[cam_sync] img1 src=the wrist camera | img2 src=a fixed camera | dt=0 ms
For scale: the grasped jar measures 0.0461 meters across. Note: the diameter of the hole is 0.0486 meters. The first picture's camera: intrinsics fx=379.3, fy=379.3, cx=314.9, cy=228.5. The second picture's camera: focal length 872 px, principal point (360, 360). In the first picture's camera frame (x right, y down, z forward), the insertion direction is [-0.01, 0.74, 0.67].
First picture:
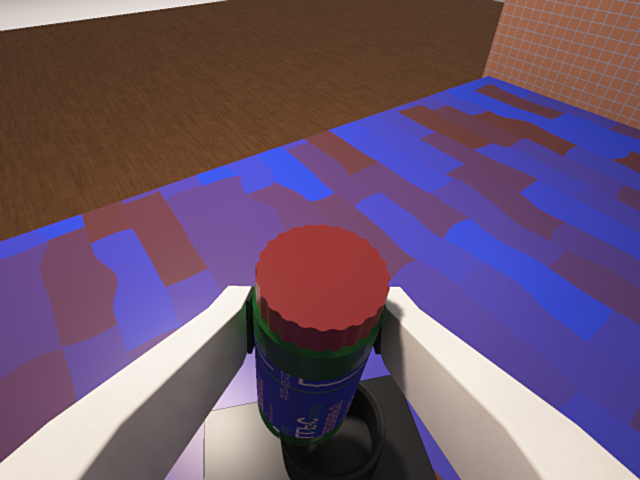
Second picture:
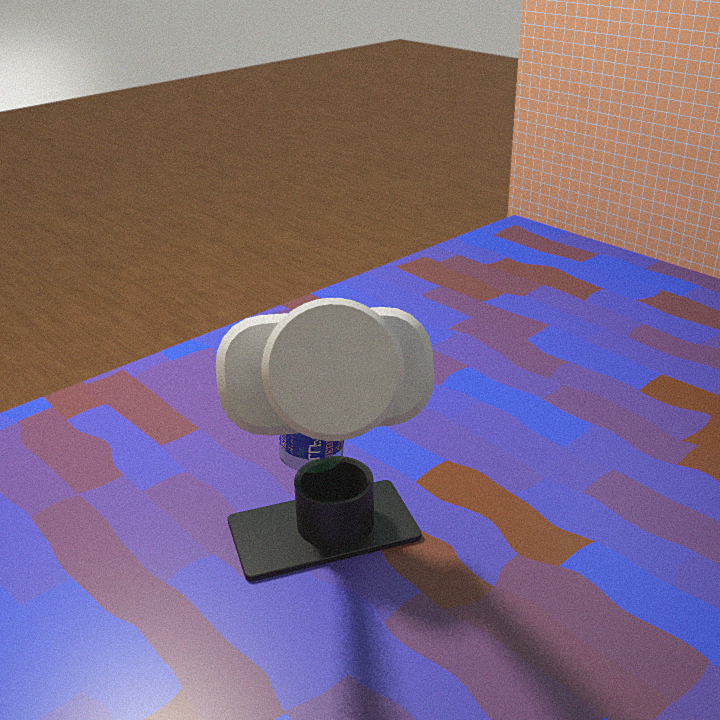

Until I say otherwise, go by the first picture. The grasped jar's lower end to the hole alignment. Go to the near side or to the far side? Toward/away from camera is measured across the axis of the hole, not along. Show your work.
The first picture: lower end at (303, 397), hole at (332, 420)
The second picture: lower end at (310, 454), hole at (333, 478)
Let g be the gap along the axis, d the offset away from the first picture's camera, and s the offset to the right in the first picture
s ≈ -15.5 mm
In the first picture it looks 8.9 mm out along the axis: 0.36 g + 0.93 d + 0.09 s = 8.9
In the second picture it looks 17.9 mm out along the axis: 0.8 g + 0.6 d + 0.02 s = 17.9
Solving: g = 20.4 mm, d = 3.2 mm
Answer: near side
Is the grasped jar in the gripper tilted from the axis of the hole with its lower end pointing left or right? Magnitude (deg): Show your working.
Lower end at (303, 397)
50 mm back along its center line: (311, 348)
If it were straight, that would be at (301, 344)
The difference has a component of 9.7 px right
At about 2.39 px/mm, that's 9.7 / 2.39 = 4.1 mm
Its top leans asin(4.1 / 50) = 5° that way, so its lower end points left
Answer: 5° left
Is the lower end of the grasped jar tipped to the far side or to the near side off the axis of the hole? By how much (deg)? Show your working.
If it were straight, the grasped jar would be seen about 24° from end-on
It's seen about 22° from end-on
Its top leans 24 - 22 = 2° to the near side, so its lower end points to the far side
Answer: 2° to the far side
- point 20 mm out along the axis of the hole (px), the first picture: (333, 404)
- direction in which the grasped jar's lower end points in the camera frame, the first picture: [-0.09, 0.71, 0.69]
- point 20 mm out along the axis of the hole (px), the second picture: (332, 456)
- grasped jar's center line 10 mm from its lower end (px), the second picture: (311, 443)
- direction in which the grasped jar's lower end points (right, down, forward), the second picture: [-0.07, 0.85, 0.52]
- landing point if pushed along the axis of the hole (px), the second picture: (312, 477)
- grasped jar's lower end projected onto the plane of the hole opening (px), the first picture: (303, 414)
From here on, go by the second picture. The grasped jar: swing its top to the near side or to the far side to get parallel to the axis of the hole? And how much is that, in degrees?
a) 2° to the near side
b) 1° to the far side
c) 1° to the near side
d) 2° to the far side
d
